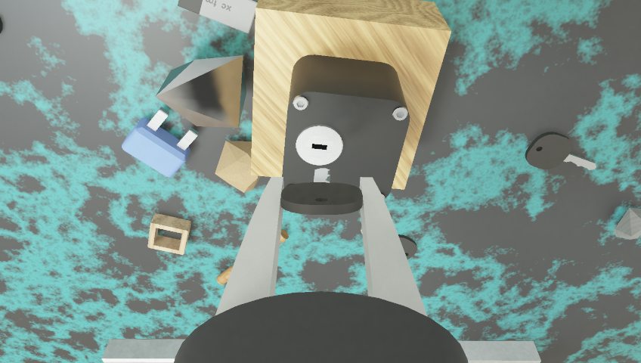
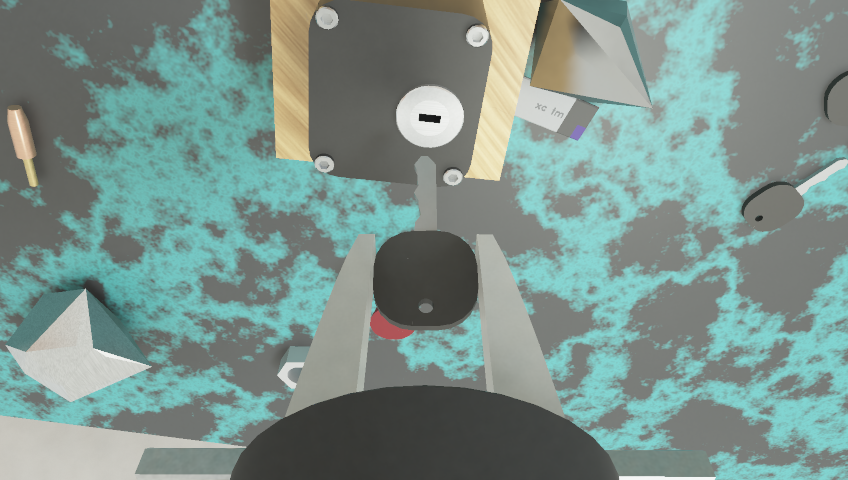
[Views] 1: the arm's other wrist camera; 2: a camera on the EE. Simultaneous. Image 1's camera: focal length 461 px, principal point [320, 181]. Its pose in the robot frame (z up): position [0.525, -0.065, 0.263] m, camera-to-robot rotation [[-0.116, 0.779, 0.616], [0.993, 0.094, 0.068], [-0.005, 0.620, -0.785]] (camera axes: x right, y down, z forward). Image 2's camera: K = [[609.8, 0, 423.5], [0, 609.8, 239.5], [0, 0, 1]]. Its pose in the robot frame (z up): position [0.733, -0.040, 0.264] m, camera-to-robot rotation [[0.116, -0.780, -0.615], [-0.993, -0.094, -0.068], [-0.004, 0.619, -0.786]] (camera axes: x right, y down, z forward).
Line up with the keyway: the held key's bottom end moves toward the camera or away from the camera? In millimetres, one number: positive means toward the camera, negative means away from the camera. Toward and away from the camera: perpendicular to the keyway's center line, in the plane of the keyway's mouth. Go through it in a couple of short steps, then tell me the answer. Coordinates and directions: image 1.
Image 1: tip at [322, 170], keyway at [319, 146]
Image 2: tip at [424, 158], keyway at [429, 118]
Let g be the gap along the axis, d the offset away from image 1's camera, and s the offset to the right in image 1
s ≈ 1.6 mm
In image 1 it looks 10.1 mm out along the axis: 0.56 g + 0.83 d - 0.01 s = 10.1
In image 2 it looks 11.5 mm out along the axis: 0.45 g - 0.89 d - 0.01 s = 11.5
Solving: g = 21.3 mm, d = -2.2 mm
Answer: -2.2

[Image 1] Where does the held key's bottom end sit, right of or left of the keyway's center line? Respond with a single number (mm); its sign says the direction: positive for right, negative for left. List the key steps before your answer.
Tip at [322, 170], keyway at [319, 146]
Gap along the axis ≈ 21.3 mm
Pushed straight in, it lands at [322, 142]
Its miss has a component of 3.5 px right
Scale that way ≈ 2.17 px/mm
Offset = 3.5 / 2.17 = 1.6 mm
Answer: 1.6

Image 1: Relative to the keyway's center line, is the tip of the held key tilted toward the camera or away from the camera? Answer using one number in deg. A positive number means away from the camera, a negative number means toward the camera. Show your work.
If it were straight, the held key would be seen about 37° from end-on
It's seen about 13° from end-on
Its rear end leans 37 - 13 = 24° toward the camera, so its tip points away from the camera
Answer: 24

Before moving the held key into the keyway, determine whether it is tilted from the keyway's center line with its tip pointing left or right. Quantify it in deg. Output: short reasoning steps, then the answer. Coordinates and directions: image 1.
Tip at [322, 170]
50 mm back along its center line: [321, 207]
If it were straight, that would be at [322, 259]
The difference has a component of 2.0 px left
At about 3.04 px/mm, that's 2.0 / 3.04 = 0.7 mm
Its rear end leans asin(0.7 / 50) = 1° that way, so its tip points right
Answer: right, 1°
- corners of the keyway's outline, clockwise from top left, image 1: [312, 143], [327, 145], [326, 149], [311, 148]
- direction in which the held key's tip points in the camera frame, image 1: [0.02, -0.25, 0.97]
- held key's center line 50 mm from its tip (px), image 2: [425, 317]
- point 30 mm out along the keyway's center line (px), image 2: [430, 167]
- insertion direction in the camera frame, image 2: [0.00, -0.62, 0.79]
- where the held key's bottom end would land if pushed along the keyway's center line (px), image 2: [424, 124]

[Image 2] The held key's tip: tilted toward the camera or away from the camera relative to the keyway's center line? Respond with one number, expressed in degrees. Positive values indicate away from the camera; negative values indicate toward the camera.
-24
